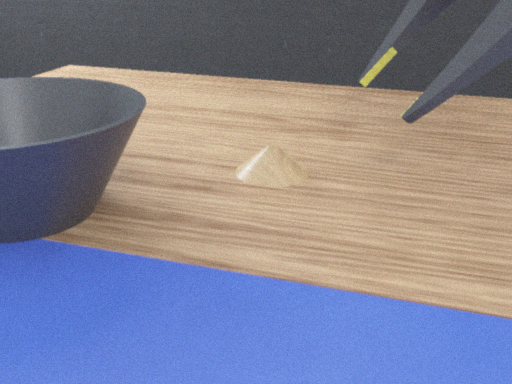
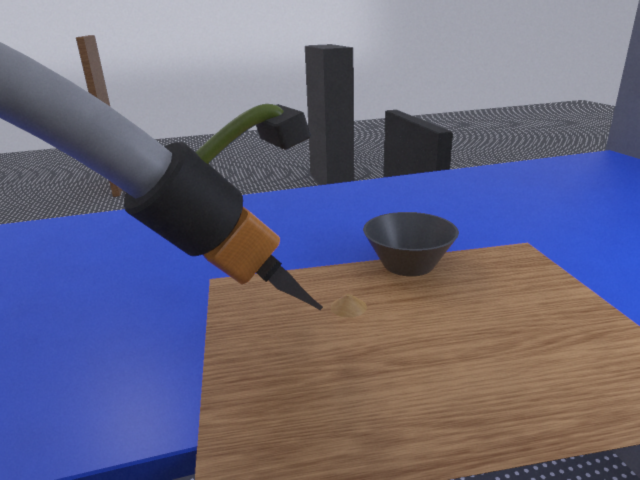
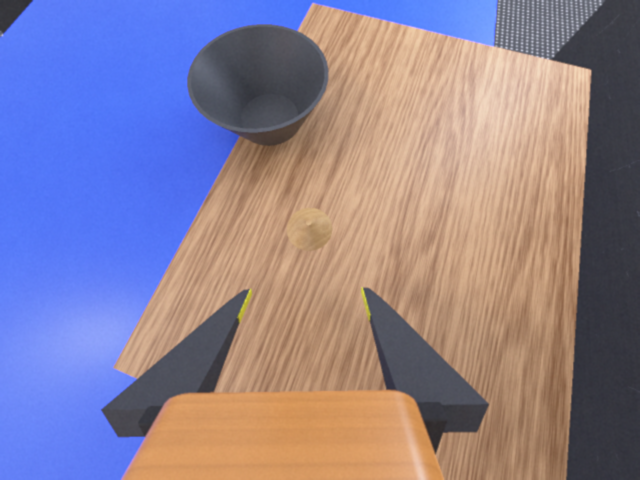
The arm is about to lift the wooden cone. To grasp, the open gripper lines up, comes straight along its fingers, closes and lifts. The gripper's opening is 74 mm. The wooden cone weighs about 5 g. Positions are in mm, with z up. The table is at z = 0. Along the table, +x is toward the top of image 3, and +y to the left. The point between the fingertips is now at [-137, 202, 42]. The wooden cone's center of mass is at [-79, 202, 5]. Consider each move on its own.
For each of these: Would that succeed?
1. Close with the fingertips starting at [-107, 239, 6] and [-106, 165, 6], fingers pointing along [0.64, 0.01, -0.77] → No
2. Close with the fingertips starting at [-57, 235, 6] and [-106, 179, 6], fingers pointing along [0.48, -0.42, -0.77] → No
